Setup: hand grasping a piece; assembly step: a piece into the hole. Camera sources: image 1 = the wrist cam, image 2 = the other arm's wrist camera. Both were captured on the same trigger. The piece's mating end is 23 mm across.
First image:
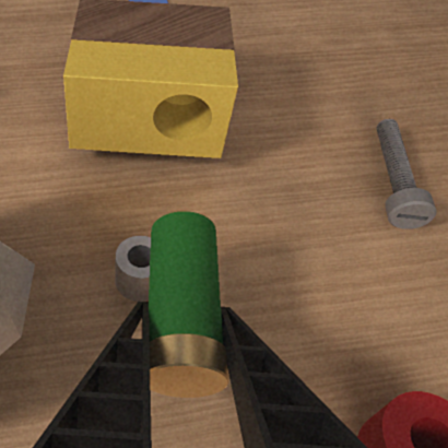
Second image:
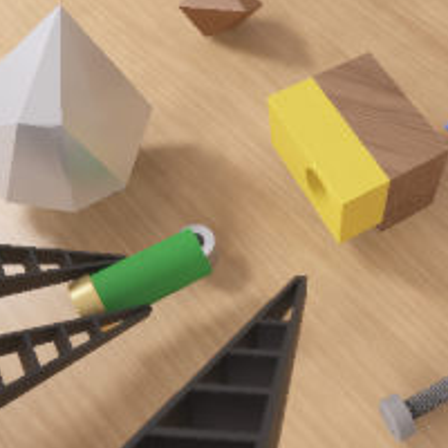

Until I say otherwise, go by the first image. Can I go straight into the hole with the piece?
Yes. It's lined up and straight, so push it straight in.
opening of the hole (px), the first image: (182, 118)
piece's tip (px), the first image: (183, 231)
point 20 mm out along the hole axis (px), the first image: (182, 150)
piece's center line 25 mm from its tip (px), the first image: (184, 292)
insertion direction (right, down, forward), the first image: [0.05, -0.78, 0.62]
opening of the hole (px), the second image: (318, 191)
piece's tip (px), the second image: (201, 250)
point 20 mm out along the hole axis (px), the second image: (281, 209)
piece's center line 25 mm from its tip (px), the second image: (148, 276)
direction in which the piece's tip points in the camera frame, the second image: [0.84, -0.43, 0.33]
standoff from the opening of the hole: 61.0 mm
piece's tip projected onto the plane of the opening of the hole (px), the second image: (318, 191)
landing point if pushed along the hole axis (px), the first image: (182, 118)
